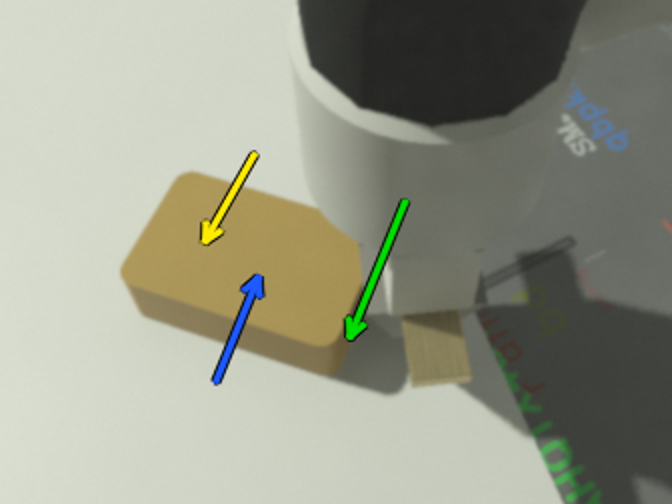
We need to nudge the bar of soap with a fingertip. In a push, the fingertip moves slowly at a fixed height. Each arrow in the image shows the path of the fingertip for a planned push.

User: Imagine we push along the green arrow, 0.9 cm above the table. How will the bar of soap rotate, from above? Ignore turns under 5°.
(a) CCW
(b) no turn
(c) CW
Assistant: c

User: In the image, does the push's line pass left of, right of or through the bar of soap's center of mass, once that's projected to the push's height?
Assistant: Right of it

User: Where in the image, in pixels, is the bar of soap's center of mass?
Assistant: (256, 271)

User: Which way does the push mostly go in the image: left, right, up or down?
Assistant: down

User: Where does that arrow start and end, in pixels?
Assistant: From (405, 201) to (350, 336)
